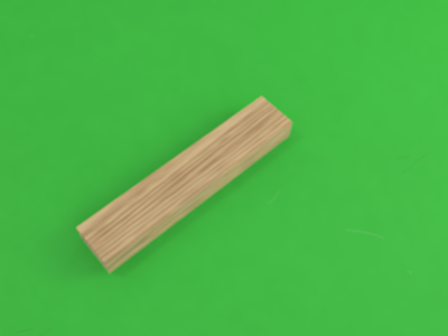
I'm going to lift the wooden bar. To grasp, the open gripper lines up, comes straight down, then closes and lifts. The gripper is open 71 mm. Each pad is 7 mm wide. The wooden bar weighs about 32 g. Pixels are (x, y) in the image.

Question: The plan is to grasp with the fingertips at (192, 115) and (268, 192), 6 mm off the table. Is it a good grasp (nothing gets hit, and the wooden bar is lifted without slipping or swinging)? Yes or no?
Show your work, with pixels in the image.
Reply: Way in: clear.
The fingers overlap it by 8 mm from their tips.
Width at the pads: 26 mm
Once gripped, the pads press on it head-on.
Weight: about 32 g
Center of mass: (191, 177), 29 mm horizontally from the middle of where it's gripped
The pads can hold that.
Answer: Yes
